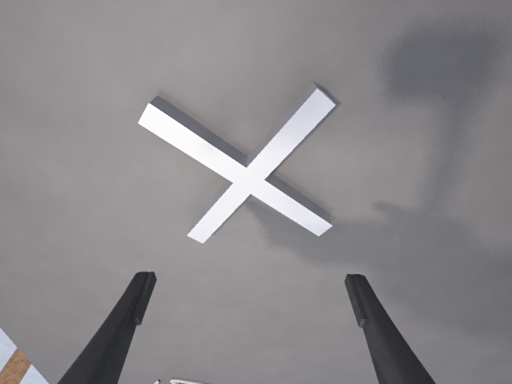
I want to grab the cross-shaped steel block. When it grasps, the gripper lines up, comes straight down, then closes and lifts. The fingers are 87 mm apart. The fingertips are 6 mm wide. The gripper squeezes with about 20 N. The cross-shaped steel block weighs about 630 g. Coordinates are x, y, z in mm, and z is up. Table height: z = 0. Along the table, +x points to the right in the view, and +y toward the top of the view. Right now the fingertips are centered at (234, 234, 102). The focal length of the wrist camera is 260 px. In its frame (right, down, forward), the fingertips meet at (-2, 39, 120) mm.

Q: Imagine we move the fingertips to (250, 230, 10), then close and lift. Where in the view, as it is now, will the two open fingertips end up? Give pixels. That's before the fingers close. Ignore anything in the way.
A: (216, 175) and (331, 177)

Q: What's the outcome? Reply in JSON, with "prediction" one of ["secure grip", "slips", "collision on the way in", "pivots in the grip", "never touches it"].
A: {"prediction": "secure grip"}

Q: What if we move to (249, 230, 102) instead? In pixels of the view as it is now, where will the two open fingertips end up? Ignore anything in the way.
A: (191, 281) and (375, 283)

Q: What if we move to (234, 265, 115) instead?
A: (124, 252) and (373, 255)
